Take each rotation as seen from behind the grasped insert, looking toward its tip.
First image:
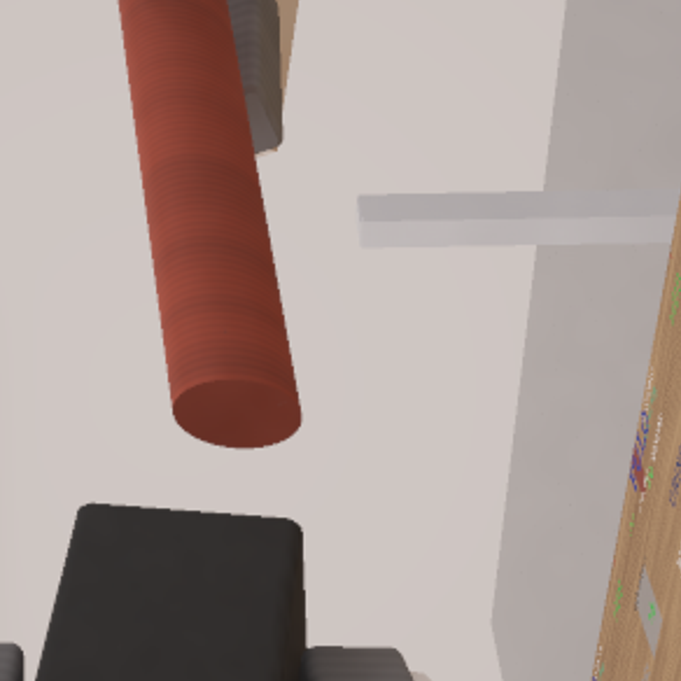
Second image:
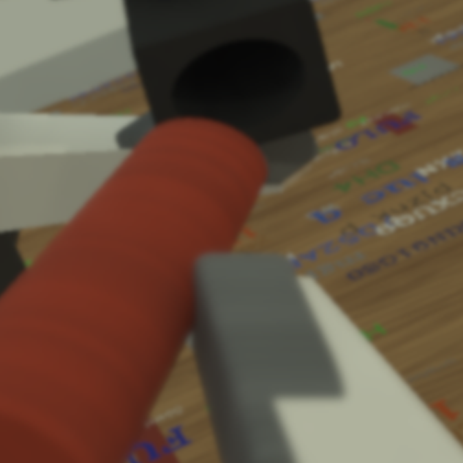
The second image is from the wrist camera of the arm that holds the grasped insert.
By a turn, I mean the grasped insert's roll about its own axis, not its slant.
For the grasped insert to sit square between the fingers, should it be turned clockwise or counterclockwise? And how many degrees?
8° counterclockwise
